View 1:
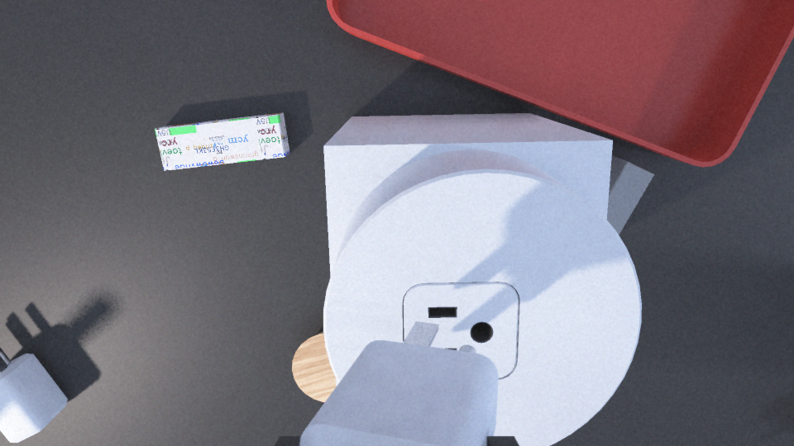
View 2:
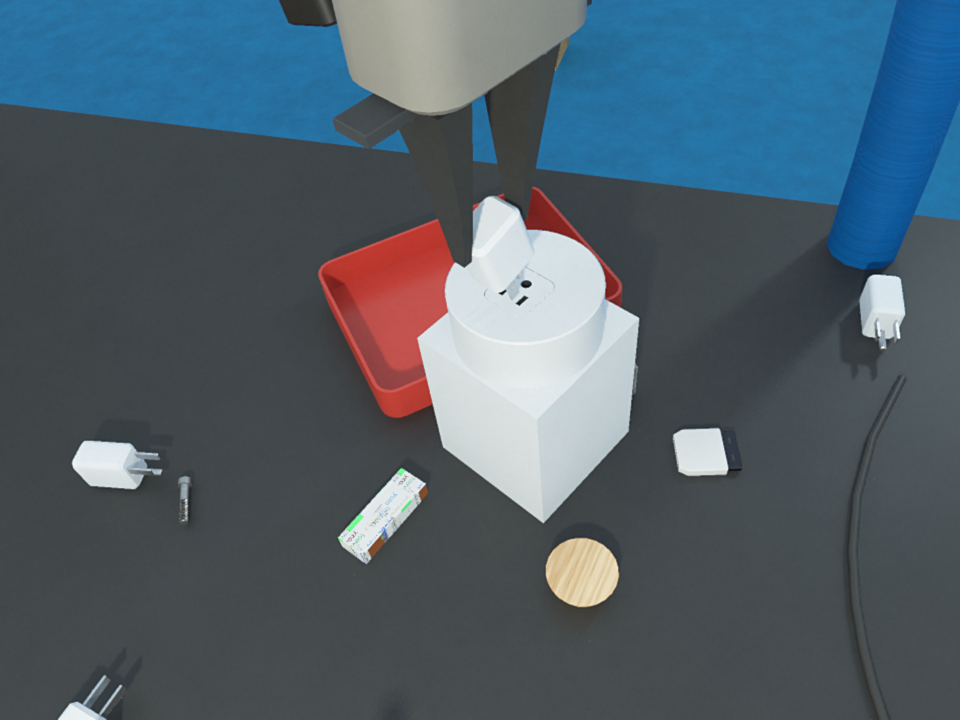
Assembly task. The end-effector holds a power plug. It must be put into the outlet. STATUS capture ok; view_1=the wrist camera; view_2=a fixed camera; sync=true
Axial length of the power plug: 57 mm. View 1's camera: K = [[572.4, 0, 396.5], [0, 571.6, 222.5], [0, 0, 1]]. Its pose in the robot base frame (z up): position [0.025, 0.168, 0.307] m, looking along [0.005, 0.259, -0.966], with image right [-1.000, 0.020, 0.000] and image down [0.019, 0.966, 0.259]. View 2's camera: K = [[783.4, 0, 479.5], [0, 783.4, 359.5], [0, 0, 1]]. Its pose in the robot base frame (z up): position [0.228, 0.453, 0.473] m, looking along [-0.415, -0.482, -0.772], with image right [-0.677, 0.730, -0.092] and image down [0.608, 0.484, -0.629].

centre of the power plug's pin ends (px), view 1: [446, 348]
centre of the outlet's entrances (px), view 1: [460, 332]
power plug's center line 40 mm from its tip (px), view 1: [405, 440]
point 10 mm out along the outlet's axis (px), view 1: [464, 349]
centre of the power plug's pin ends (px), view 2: [512, 283]
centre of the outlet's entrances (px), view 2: [519, 290]
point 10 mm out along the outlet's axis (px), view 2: [518, 277]
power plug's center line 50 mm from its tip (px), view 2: [488, 231]
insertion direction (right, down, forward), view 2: [0.09, 0.63, 0.77]
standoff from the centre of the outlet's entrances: 9.2 mm
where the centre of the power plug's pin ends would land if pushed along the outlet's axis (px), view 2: [513, 295]
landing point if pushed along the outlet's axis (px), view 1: [443, 333]
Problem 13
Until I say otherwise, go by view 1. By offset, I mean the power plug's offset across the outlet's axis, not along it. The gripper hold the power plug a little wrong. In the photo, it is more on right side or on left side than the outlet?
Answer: Left side
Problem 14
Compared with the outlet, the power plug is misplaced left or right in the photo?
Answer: Left
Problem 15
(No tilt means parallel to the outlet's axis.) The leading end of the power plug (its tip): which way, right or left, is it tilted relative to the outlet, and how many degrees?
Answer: Right, 16°
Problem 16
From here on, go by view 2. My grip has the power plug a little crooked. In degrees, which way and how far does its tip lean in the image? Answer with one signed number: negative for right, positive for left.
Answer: -11°
